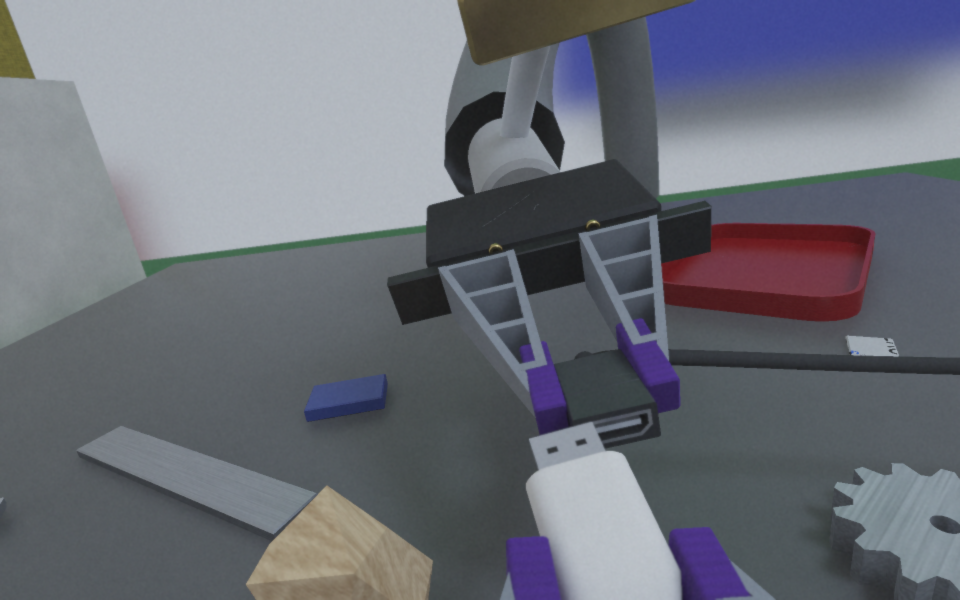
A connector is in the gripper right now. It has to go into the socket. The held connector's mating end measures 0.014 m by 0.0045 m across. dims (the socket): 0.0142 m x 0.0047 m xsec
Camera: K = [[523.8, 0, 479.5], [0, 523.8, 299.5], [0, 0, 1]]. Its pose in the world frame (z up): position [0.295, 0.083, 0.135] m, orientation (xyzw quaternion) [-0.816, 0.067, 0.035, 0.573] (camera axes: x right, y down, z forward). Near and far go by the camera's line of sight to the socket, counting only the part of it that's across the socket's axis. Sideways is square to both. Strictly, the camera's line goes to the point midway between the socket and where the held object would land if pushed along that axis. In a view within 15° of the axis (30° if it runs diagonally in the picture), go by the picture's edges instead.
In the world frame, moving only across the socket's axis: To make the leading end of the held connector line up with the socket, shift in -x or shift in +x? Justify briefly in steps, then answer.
Move right ≈ 12.0 mm, along [0.97, -0.04, 0.25]
Move away from the camera ≈ 5.3 mm, along [0.25, 0.00, -0.97]
x: 12.0 × 0.97 + 5.3 × 0.25 = 13.0 mm
So: +x
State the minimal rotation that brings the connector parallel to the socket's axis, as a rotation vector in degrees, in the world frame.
[-20, 1, -7]
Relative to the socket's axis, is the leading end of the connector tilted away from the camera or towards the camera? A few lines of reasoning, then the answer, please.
If it were straight, the connector would be seen about 36° from end-on
It's seen about 57° from end-on
Its tail end leans 57 - 36 = 21° away from the camera, so its leading end points towards the camera
So: towards
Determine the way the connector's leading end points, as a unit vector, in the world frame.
[-0.09, 0.93, 0.35]
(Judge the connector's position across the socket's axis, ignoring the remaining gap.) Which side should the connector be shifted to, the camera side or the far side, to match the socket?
The far side, 5.3 mm.
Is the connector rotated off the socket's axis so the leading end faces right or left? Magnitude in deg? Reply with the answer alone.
2° left
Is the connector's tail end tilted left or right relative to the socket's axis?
right
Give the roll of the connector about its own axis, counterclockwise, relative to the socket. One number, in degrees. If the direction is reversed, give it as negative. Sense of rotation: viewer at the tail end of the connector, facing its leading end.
-2
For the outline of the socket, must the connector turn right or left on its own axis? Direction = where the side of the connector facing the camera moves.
left
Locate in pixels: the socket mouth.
[617, 428]
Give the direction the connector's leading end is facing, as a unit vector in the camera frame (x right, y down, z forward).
[-0.20, -0.62, 0.75]
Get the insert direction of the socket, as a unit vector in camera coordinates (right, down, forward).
[-0.03, -0.35, 0.94]
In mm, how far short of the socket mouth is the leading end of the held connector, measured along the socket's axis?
2.7 mm
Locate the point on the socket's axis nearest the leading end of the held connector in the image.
[620, 435]
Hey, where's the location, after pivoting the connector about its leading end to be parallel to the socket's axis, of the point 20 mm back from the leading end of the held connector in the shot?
[580, 501]
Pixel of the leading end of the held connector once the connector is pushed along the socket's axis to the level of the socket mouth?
[558, 428]
